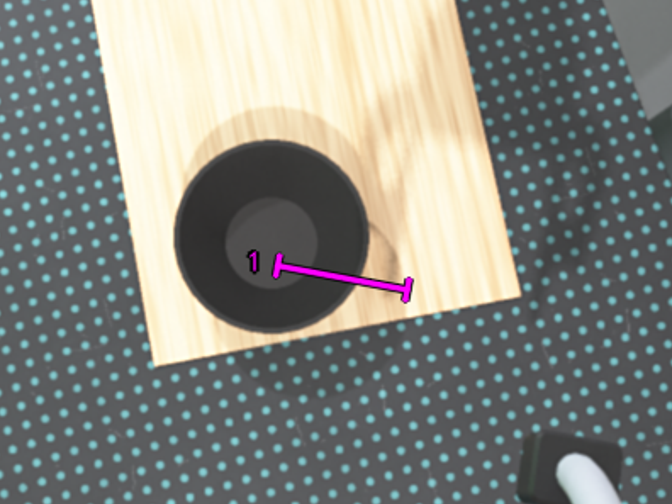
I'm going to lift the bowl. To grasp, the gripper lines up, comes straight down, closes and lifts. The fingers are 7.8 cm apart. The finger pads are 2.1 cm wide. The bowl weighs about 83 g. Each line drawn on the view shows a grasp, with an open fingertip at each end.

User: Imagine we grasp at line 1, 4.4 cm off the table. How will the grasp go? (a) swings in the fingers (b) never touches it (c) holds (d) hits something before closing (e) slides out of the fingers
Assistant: b
